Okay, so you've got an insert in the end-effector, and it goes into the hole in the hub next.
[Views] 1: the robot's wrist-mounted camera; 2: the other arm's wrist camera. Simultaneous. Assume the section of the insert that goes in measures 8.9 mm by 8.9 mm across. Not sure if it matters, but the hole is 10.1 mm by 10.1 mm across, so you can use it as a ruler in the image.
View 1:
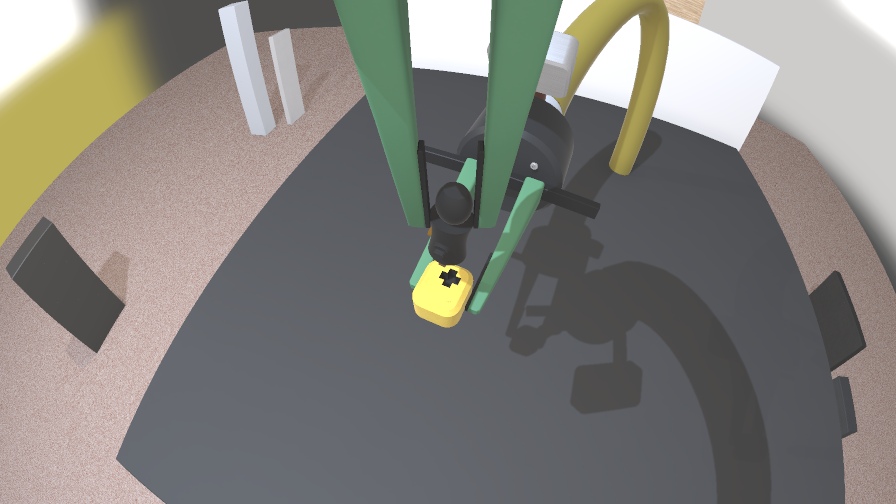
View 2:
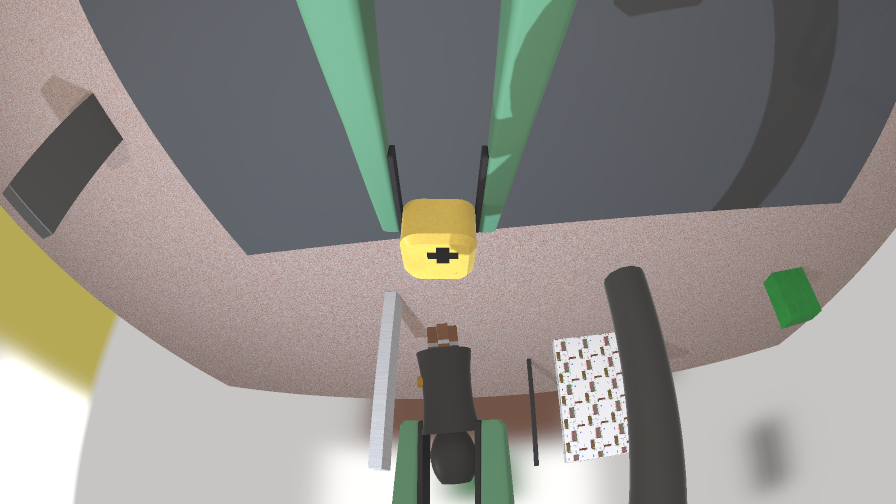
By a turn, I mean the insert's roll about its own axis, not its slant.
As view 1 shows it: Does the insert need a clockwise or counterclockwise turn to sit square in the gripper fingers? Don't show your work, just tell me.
Counterclockwise
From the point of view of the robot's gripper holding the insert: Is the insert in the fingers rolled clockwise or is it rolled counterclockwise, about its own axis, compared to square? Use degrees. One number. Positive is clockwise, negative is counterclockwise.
+25.1
